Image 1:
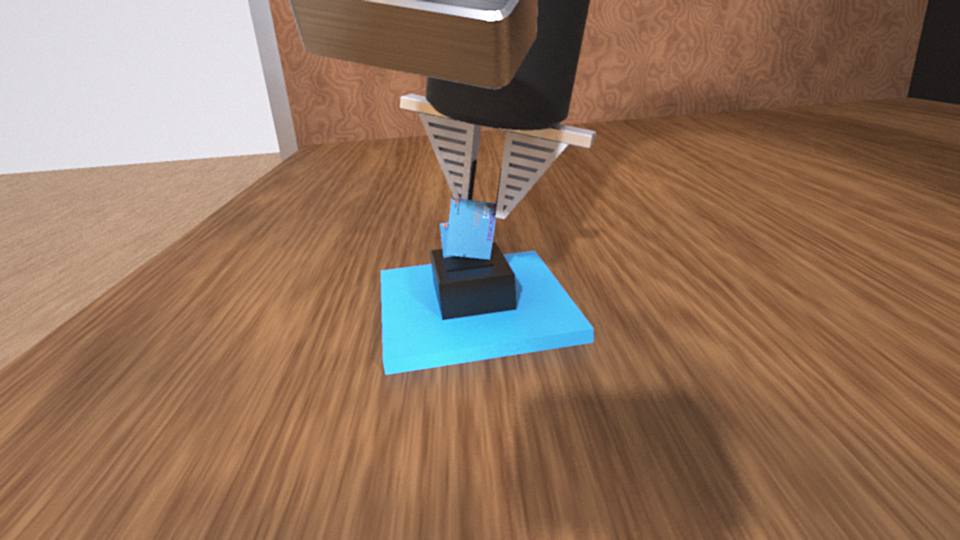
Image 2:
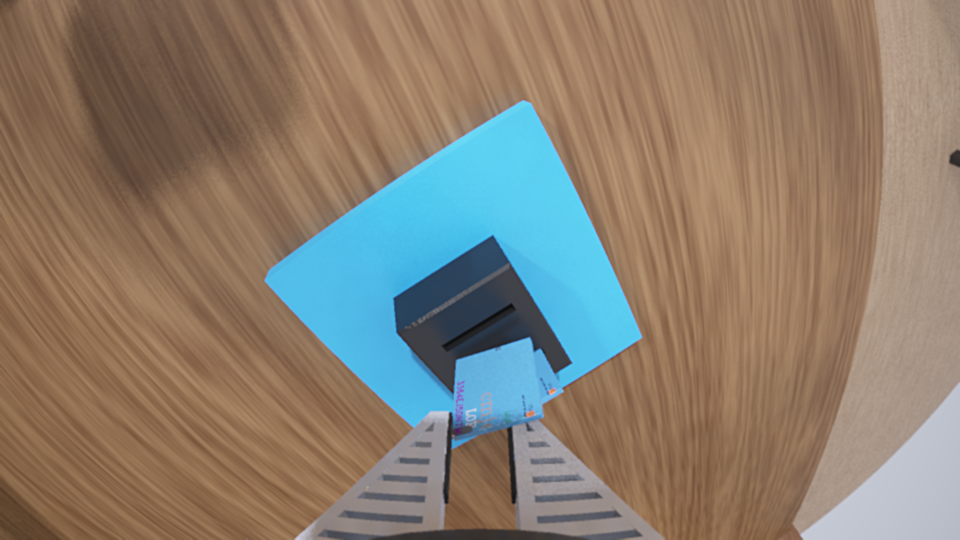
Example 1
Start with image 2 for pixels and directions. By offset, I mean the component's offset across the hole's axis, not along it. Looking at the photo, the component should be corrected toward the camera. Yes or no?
Yes
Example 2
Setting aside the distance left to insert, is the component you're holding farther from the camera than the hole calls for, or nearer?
Farther
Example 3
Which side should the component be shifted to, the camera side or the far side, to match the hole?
The camera side, 8 mm.
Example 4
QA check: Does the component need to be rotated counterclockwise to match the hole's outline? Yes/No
Yes
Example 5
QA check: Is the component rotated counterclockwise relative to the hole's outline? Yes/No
No
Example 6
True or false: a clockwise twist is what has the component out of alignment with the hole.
True
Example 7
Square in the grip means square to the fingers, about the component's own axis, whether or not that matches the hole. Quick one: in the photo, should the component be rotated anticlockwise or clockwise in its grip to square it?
It should be rotated clockwise in its grip.
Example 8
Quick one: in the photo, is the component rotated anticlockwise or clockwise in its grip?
It's rotated anticlockwise in its grip.
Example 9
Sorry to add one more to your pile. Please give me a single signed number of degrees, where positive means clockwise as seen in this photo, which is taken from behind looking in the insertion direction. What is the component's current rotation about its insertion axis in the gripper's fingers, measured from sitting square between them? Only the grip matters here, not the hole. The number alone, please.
-21.3
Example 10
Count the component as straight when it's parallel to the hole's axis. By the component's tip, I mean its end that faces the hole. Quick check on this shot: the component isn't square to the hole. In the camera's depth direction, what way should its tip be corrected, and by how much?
Toward the camera, 4.0°
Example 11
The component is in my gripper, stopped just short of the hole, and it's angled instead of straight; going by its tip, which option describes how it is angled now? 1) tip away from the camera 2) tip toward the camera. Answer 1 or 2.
1
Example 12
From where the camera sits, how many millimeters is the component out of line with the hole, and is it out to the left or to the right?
2 mm, to the right
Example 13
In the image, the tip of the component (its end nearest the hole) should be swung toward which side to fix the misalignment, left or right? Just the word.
left
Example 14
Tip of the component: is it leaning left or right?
Right.
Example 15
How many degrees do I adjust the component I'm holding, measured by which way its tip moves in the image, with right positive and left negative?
-11.4°
